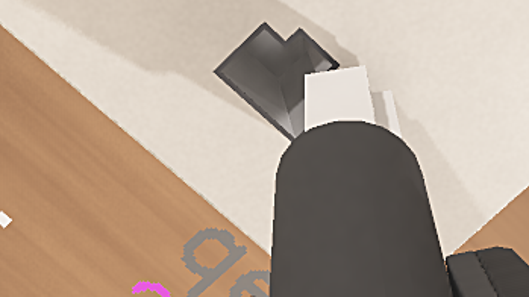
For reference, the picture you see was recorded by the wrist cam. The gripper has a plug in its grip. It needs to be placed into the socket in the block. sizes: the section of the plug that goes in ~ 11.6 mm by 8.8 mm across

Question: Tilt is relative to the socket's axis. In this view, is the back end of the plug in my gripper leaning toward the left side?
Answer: Yes
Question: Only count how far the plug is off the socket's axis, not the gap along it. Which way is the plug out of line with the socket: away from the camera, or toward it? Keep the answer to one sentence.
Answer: It is out of line away from the camera.
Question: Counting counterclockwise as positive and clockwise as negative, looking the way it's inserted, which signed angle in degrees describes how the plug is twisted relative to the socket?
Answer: -33°
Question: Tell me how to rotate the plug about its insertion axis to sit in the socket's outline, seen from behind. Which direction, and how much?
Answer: Counterclockwise, 33 degrees
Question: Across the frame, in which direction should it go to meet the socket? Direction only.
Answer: left
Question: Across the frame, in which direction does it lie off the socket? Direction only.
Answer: right
